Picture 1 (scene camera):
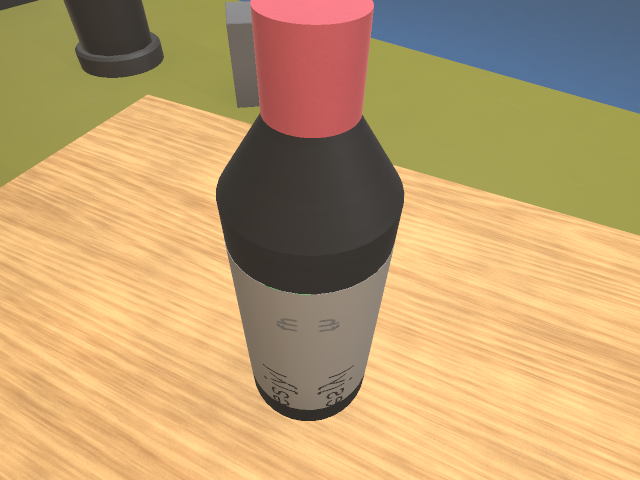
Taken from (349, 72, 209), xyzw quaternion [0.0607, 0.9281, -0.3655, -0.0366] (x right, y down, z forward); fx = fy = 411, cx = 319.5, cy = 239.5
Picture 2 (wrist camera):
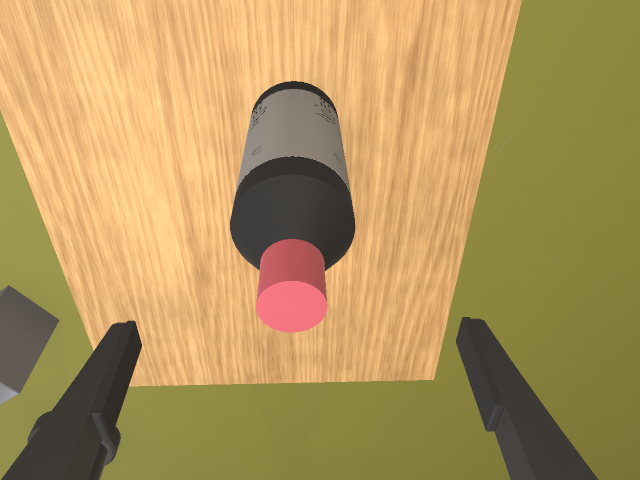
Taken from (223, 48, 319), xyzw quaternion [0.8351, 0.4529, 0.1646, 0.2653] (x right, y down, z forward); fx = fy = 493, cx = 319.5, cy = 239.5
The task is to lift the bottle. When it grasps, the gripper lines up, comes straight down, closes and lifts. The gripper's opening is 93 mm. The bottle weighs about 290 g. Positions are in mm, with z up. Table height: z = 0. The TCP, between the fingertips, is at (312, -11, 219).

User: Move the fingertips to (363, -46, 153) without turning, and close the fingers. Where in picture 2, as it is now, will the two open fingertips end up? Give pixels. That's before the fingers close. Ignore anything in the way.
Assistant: (198, 320) and (396, 318)

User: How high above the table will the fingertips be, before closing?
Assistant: 153 mm

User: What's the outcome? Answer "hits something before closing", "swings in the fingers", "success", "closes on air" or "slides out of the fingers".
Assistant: closes on air

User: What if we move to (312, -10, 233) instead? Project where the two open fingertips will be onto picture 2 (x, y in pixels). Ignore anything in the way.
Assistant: (129, 370) and (477, 365)

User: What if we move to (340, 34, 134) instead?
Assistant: (315, 181) and (528, 181)
